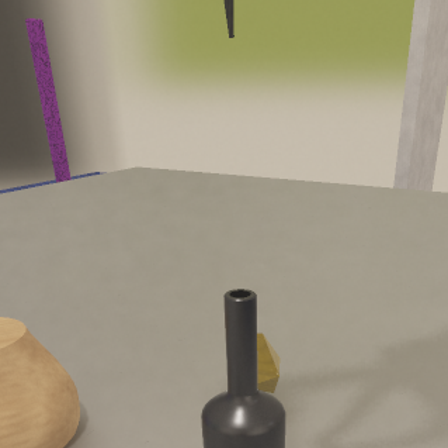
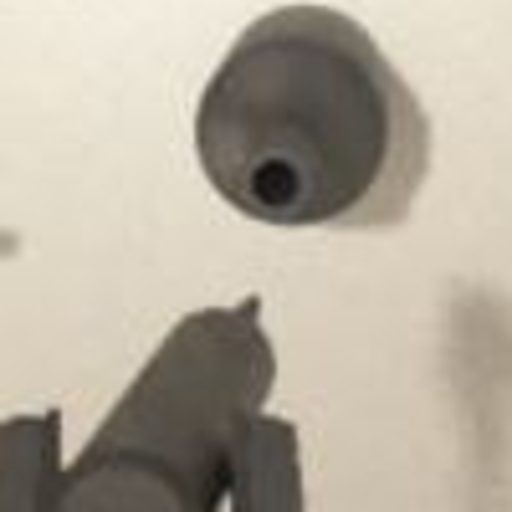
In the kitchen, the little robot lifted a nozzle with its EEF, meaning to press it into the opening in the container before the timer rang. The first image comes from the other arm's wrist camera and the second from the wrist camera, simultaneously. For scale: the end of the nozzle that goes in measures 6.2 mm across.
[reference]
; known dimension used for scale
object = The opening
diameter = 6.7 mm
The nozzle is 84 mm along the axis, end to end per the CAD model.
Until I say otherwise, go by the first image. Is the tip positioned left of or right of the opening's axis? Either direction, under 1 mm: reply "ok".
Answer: ok
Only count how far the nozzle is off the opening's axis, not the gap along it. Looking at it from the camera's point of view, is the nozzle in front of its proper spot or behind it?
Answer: behind
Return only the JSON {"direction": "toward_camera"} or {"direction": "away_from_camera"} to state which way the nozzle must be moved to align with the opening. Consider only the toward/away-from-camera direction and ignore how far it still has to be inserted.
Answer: {"direction": "toward_camera"}
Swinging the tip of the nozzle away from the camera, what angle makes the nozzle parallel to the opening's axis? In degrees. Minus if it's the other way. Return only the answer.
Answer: -2.6
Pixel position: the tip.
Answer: (231, 37)
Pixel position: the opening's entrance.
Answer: (240, 294)
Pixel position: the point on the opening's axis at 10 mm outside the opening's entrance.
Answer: (239, 261)
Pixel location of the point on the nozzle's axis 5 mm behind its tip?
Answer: (229, 12)
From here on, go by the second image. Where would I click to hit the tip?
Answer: (255, 299)
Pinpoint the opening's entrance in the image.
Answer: (275, 183)
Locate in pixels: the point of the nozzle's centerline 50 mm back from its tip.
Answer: (192, 409)
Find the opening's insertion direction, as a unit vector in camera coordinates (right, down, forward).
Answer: [0.12, -0.15, 0.98]
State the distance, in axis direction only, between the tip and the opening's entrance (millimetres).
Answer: 65 mm
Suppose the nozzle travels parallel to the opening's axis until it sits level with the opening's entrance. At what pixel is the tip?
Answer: (287, 183)
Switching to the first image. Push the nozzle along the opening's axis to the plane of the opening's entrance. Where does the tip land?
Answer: (239, 292)
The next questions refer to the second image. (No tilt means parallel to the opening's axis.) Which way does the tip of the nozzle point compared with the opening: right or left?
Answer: Right
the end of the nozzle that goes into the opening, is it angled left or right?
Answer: right
